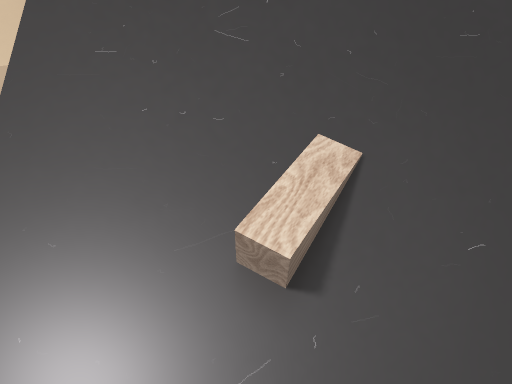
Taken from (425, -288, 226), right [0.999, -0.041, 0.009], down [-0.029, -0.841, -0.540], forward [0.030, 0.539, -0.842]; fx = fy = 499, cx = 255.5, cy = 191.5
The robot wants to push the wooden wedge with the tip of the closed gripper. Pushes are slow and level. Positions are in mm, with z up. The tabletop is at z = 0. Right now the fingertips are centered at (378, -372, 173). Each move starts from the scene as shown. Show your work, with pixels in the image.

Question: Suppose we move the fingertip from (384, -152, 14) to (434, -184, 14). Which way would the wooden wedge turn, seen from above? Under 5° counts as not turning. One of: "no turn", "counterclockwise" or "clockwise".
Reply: Center of mass: (293, 212)
Path: (159, 194) to (262, 247)
Looking along the push, its line passes 26 mm right of the center of mass.
Pushing on the right turns it counterclockwise.
Answer: counterclockwise

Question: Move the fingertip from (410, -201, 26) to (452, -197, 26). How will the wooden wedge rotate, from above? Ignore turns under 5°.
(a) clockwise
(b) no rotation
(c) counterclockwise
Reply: Center of mass: (293, 212)
Path: (209, 274) to (305, 262)
Looking along the push, its line passes 34 mm right of the center of mass.
Pushing on the right turns it counterclockwise.
Answer: c
